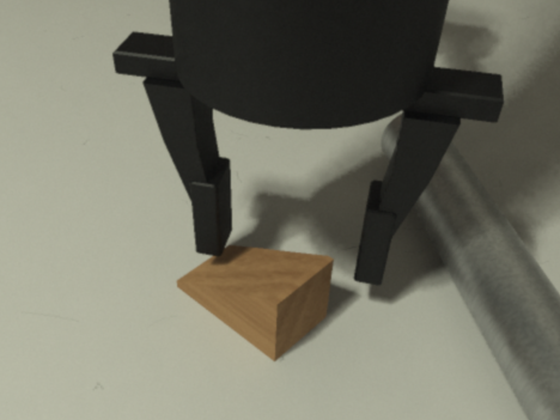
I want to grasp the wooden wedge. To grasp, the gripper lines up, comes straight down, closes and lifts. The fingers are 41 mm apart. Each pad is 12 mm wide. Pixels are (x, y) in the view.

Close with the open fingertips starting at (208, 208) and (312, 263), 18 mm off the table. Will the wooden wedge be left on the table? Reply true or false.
true
